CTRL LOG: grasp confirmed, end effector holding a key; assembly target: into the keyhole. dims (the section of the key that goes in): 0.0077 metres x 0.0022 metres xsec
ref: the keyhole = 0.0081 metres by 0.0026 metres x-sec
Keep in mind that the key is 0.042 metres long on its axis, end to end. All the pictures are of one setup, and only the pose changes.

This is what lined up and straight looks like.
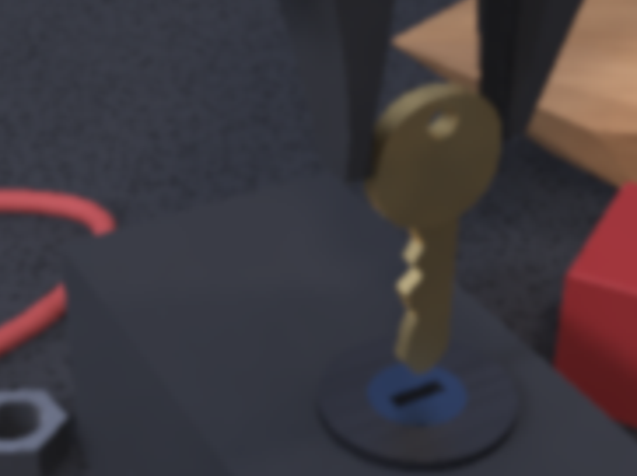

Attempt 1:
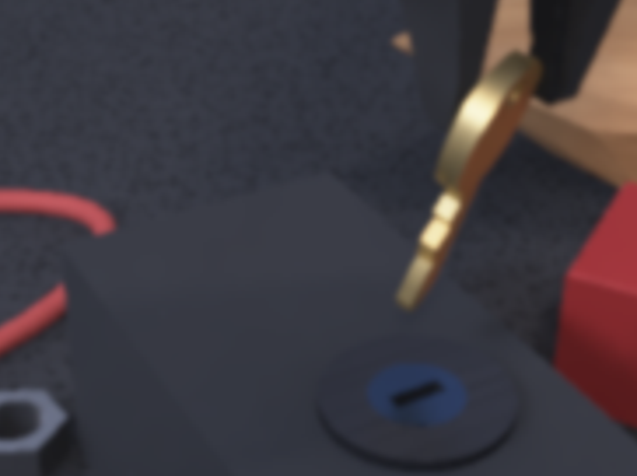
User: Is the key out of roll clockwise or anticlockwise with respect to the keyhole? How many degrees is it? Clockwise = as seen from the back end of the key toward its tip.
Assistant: Anticlockwise, 29 deg

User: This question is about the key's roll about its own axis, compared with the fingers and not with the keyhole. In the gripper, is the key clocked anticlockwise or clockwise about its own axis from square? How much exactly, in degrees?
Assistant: Anticlockwise, 28 deg

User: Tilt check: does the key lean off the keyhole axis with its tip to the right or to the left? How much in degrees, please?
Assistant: Left, 15 deg

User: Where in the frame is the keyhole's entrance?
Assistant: (417, 394)
